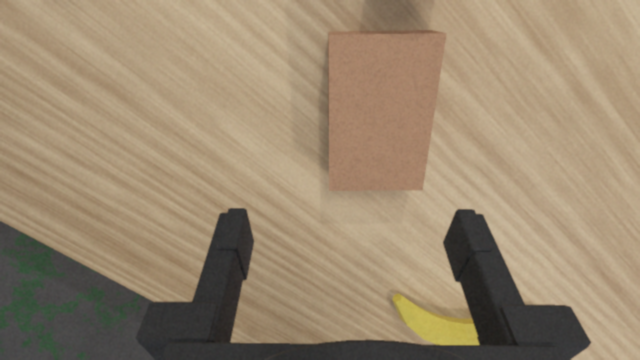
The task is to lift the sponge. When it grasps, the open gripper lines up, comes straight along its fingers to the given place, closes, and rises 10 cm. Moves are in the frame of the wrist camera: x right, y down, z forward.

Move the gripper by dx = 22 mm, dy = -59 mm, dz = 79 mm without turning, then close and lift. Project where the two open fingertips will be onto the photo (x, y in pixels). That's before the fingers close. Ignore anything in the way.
(311, 117) and (434, 117)

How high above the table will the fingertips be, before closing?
8 mm

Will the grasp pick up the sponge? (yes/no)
yes
